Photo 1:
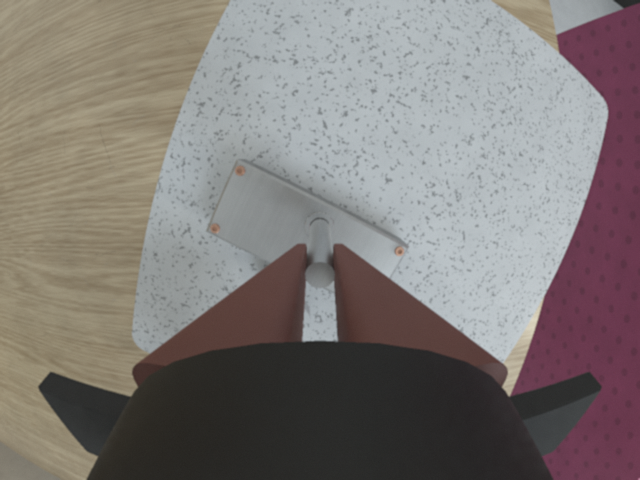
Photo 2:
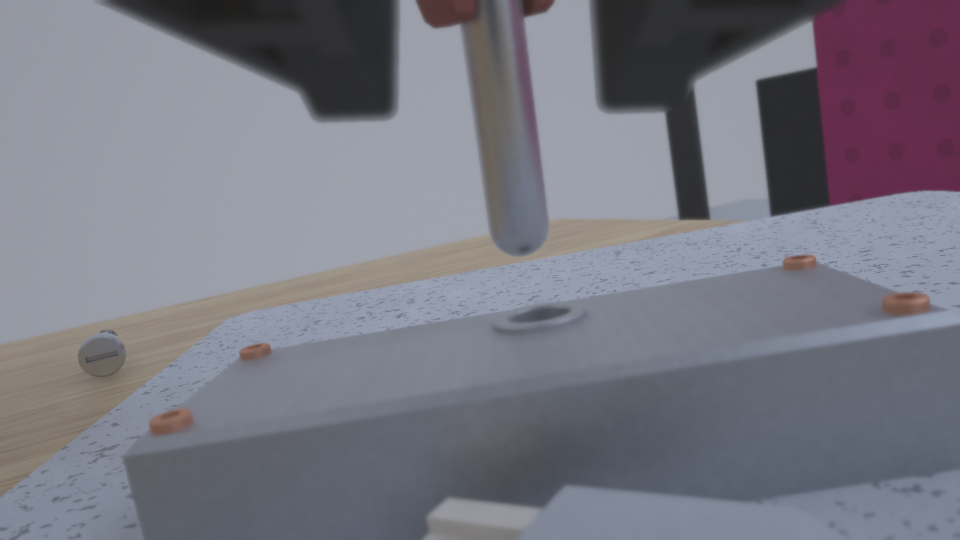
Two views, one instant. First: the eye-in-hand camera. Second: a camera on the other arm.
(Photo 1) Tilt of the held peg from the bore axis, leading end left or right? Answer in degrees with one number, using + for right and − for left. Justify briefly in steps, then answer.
Leading end at x=319, y=226
50 mm back along its center line: x=319, y=264
If it were straight, that would be at x=322, y=252
The difference has a component of 2.3 px left
At about 2.46 px/mm, that's 2.3 / 2.46 = 0.9 mm
Its back end leans asin(0.9 / 50) = 1° that way, so its leading end points right
Answer: +1
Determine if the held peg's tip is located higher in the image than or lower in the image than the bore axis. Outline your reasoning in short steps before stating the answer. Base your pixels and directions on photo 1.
Leading end at x=319, y=226, bore at x=319, y=227
Gap along the axis ≈ 11.1 mm
Pushed straight in, it lands at x=319, y=222
Its miss has a component of 4.7 px up in the image
Scale that way ≈ 1.63 px/mm
Offset = 4.7 / 1.63 = 2.9 mm
Answer: Higher
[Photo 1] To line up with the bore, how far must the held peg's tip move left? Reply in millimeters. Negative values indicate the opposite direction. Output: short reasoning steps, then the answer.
Leading end at x=319, y=226, bore at x=319, y=227
Gap along the axis ≈ 11.1 mm
Pushed straight in, it lands at x=319, y=222
Its miss has a component of 0.2 px right
Scale that way ≈ 1.66 px/mm
Offset = 0.2 / 1.66 = 0.1 mm
Answer: +0.1
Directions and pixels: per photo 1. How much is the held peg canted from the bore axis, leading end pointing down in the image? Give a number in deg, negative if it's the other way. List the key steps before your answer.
Leading end at x=319, y=226
50 mm back along its center line: x=319, y=264
If it were straight, that would be at x=322, y=252
The difference has a component of 12.2 px down in the image
At about 2.33 px/mm, that's 12.2 / 2.33 = 5.2 mm
Its back end leans asin(5.2 / 50) = 6° that way, so its leading end points up in the image
Answer: -6
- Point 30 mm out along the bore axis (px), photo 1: x=320, y=239
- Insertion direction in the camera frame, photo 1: [-0.02, -0.26, 0.97]
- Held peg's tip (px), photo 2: x=522, y=254
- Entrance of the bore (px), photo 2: x=538, y=313
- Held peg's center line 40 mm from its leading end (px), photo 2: x=493, y=35
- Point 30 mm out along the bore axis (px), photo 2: x=512, y=154
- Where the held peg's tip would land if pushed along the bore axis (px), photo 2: x=532, y=311
